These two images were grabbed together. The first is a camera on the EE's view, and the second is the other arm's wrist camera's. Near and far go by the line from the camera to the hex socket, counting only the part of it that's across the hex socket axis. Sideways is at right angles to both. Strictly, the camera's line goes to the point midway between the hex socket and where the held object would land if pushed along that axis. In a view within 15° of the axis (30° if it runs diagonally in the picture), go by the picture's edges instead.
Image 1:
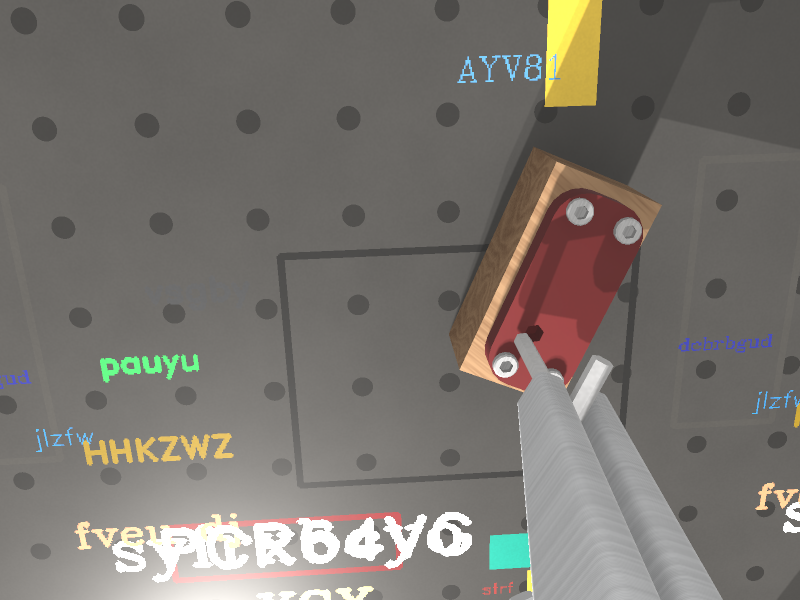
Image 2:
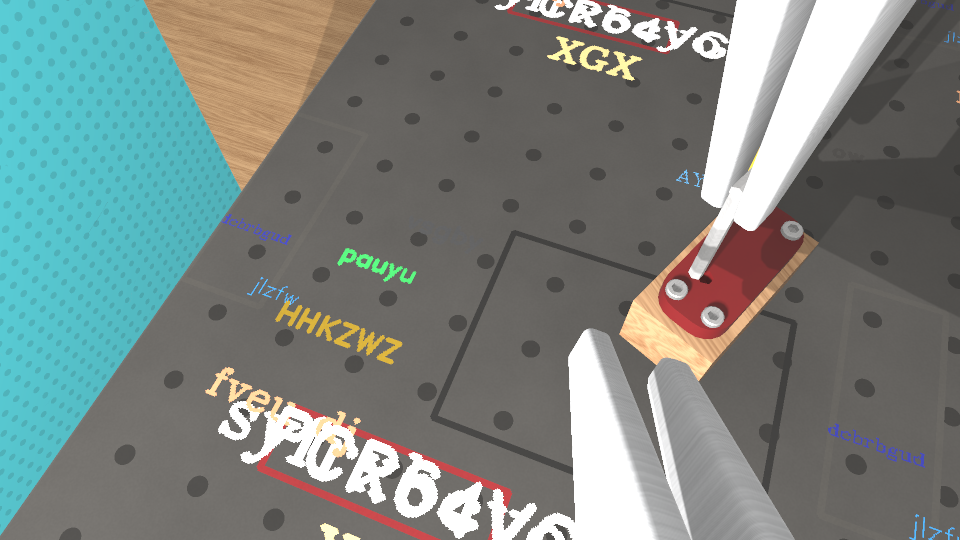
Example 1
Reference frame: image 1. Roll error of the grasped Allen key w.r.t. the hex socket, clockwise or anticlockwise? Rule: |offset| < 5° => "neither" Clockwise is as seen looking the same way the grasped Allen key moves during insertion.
neither
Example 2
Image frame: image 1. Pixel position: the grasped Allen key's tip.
(522, 339)
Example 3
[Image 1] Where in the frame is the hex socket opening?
(533, 333)
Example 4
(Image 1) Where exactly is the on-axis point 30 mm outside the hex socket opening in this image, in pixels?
(563, 383)
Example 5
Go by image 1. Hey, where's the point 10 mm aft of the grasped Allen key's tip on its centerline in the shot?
(530, 355)
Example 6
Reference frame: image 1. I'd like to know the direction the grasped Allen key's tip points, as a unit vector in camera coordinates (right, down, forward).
[-0.05, -0.34, 0.94]
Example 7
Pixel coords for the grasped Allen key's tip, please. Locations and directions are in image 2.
(695, 273)
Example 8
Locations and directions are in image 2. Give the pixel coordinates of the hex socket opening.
(705, 277)
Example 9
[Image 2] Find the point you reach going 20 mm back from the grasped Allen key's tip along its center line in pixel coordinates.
(713, 240)
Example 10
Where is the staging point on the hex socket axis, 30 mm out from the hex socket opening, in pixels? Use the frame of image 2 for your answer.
(735, 225)
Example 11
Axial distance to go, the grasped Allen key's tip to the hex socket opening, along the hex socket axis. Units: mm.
1.5 mm
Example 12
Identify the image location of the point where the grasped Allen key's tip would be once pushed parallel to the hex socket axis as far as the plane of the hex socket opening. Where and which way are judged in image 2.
(694, 276)
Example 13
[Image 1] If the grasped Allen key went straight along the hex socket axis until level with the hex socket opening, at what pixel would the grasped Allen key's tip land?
(521, 337)
